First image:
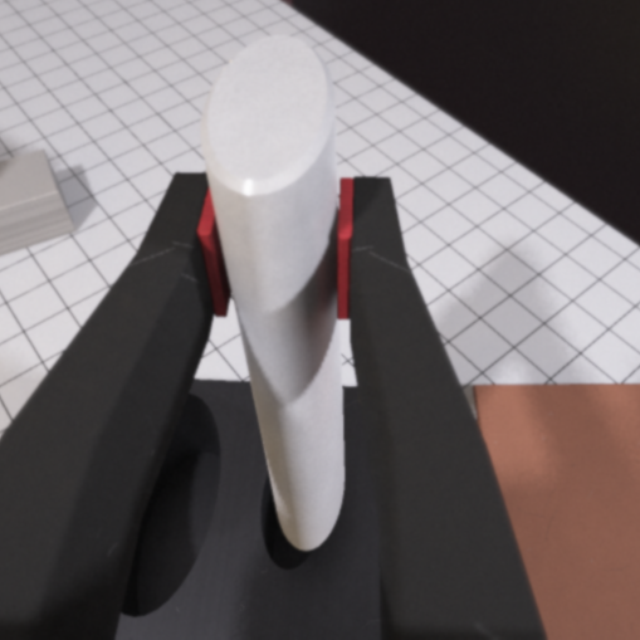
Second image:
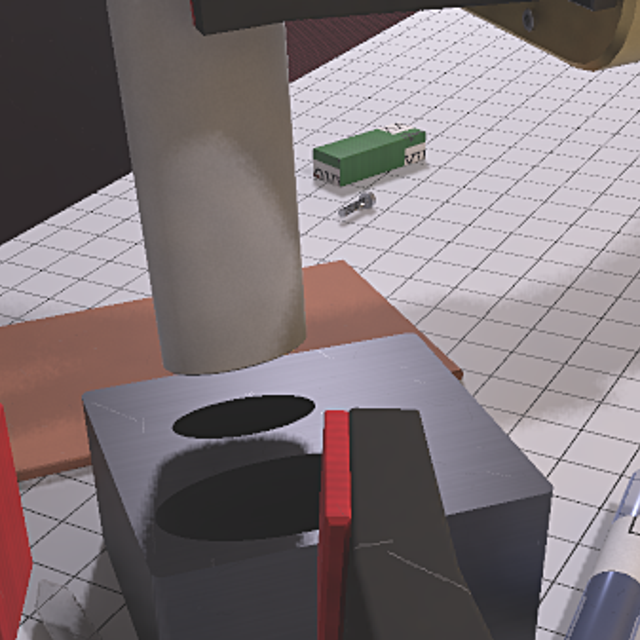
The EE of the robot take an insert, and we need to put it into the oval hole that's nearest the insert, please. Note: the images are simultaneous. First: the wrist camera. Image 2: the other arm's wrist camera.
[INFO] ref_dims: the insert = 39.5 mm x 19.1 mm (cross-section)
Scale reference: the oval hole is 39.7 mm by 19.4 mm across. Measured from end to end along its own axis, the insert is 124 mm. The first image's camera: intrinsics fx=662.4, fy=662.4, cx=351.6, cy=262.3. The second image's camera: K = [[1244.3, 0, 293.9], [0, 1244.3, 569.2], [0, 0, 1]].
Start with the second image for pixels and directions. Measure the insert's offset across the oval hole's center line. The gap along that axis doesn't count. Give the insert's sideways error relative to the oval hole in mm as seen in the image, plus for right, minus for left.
-1.2 mm

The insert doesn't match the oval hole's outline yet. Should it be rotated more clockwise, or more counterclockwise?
It should be rotated more clockwise.

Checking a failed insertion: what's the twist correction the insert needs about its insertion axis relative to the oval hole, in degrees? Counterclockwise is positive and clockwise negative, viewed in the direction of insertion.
-2°

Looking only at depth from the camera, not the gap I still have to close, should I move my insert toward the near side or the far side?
Toward the near side.

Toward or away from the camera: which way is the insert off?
Away from the camera

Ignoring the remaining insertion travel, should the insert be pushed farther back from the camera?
No.

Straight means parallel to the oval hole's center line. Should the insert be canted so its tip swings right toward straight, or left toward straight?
Left

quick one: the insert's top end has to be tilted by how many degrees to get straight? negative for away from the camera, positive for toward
-2°

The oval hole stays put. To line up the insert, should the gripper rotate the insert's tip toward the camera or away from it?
Rotate the tip 2° toward the camera.

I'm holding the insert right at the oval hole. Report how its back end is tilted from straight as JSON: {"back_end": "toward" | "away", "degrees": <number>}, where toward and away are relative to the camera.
{"back_end": "toward", "degrees": 2}
